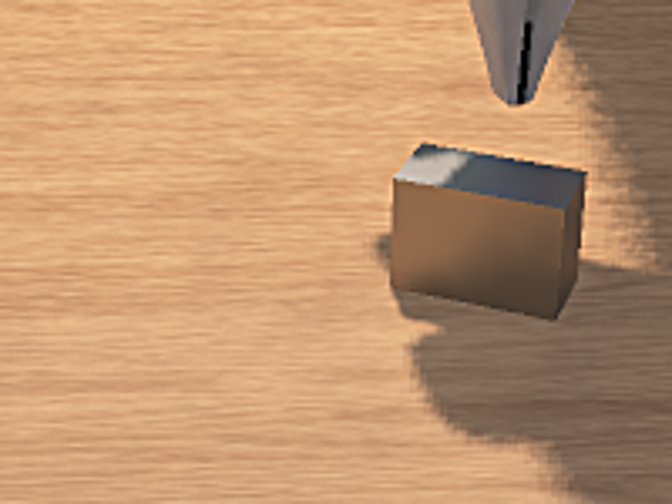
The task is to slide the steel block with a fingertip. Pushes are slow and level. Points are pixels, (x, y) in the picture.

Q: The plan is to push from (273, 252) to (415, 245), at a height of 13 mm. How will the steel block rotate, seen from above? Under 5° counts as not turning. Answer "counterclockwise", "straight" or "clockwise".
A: straight
